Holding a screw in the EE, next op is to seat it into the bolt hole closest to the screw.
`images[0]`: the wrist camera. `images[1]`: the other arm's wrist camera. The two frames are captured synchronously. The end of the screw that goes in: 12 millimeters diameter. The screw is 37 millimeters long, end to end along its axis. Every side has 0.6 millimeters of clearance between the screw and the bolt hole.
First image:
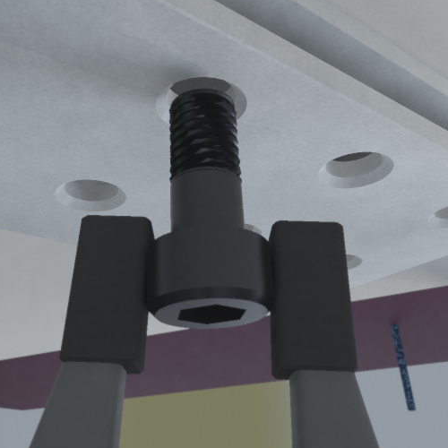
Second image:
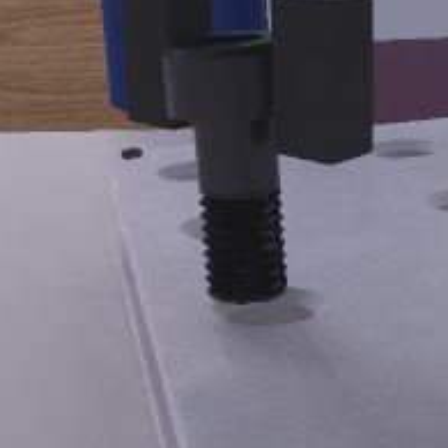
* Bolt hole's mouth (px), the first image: (201, 106)
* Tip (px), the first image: (202, 107)
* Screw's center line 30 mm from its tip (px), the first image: (209, 268)
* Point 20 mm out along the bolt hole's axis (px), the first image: (205, 201)
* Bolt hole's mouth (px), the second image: (269, 305)
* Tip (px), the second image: (247, 291)
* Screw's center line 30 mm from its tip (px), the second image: (231, 88)
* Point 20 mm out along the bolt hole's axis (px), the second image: (259, 173)
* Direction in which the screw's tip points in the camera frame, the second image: [0.11, 0.97, 0.21]
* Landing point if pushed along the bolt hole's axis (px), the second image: (249, 313)
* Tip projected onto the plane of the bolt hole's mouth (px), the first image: (201, 92)
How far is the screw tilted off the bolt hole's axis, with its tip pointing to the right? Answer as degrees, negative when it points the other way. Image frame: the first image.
0.0
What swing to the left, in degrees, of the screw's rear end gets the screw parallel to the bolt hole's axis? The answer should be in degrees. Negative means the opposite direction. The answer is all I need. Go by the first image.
0.0
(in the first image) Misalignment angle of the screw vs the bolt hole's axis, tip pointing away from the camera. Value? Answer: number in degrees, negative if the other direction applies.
0.0
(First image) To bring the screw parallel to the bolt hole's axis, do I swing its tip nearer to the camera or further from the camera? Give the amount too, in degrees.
0.0 deg
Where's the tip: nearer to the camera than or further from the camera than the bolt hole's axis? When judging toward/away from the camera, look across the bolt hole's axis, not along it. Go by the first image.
Nearer
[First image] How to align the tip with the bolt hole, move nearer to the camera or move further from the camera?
Further
